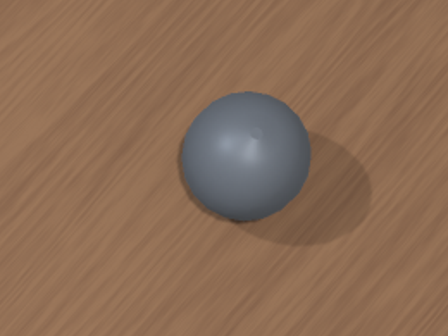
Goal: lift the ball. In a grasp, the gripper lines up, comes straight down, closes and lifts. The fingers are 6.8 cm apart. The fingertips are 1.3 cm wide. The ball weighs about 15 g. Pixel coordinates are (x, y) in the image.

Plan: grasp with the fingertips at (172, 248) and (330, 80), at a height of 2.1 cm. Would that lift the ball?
Yes.
